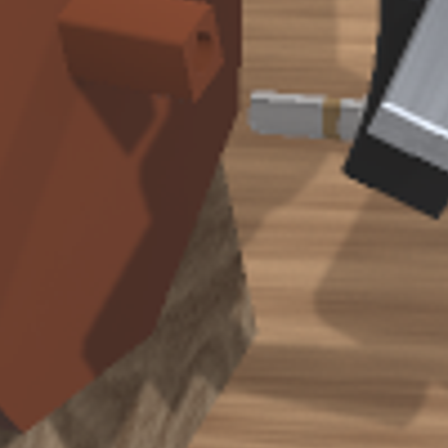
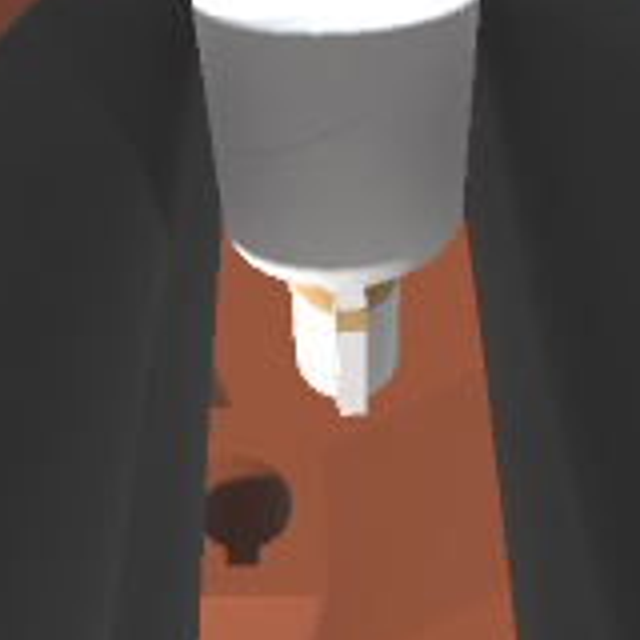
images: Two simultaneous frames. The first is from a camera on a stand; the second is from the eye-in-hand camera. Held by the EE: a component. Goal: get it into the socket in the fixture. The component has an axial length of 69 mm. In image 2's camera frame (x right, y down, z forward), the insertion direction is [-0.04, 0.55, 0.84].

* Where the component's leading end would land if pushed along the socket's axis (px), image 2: (329, 428)
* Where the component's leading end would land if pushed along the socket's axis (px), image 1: (191, 100)
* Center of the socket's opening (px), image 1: (203, 53)
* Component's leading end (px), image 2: (347, 354)
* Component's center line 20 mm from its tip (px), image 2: (341, 173)
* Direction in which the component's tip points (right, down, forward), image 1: [-0.96, -0.04, 0.28]
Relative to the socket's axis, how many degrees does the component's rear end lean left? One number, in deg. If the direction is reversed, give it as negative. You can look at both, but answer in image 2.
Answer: 6
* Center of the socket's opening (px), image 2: (241, 499)
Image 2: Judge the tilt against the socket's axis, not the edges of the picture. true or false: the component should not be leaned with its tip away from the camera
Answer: true
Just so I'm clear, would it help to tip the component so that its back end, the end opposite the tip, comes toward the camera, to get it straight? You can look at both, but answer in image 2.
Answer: No
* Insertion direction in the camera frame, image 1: [-0.92, -0.13, 0.36]
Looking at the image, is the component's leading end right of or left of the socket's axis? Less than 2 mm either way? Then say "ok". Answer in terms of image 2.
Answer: Right
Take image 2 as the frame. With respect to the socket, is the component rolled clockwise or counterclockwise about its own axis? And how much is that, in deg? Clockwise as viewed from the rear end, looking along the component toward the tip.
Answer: 2° counterclockwise
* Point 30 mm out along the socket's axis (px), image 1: (396, 91)
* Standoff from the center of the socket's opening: 10.0 mm
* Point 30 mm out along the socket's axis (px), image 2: (281, 246)
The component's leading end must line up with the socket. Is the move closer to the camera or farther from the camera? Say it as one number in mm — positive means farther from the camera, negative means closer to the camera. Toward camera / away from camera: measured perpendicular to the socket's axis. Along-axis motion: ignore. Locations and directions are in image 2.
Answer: -5.3
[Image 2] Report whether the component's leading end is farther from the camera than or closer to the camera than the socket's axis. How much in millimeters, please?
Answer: 5.3 mm farther
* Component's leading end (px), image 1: (255, 113)
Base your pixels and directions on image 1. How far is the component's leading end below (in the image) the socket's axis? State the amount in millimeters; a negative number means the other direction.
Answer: 6.7
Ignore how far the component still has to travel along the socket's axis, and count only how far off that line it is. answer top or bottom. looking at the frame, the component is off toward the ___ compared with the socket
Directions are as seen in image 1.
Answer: bottom
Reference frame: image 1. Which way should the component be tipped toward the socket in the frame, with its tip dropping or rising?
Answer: rising
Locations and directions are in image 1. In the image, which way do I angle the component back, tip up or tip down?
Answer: Tip up
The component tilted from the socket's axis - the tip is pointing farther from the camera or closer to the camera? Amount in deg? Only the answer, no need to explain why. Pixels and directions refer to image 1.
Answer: 4° closer
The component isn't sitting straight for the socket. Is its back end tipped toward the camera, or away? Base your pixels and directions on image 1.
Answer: Away
